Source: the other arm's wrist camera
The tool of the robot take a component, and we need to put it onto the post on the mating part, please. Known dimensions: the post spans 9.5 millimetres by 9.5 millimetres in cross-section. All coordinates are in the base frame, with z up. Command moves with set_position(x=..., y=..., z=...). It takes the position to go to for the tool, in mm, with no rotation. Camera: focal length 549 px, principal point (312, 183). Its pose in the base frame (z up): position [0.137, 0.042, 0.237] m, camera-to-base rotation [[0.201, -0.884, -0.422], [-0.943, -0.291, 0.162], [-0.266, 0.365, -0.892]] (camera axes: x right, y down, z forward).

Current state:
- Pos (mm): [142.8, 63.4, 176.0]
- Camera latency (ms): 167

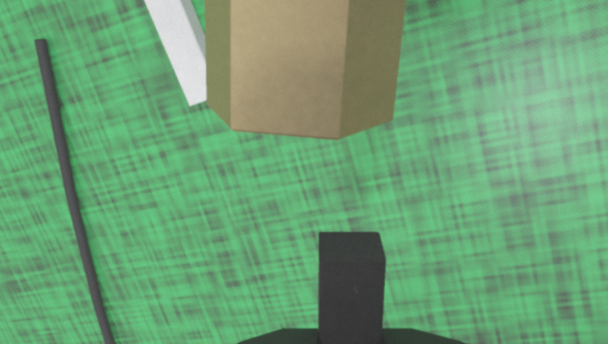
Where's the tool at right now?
[142.8, 63.4, 176.0]

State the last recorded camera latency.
167 ms
